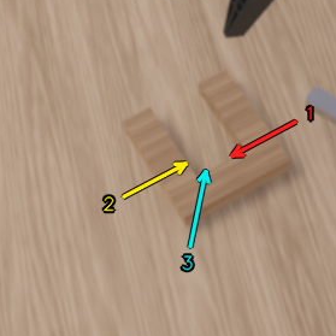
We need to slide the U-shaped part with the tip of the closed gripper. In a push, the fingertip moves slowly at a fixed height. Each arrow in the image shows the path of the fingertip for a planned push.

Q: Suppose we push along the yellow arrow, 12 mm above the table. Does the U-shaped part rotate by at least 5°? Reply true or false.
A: false

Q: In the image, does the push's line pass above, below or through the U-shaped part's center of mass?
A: Through it

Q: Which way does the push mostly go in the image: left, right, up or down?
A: right
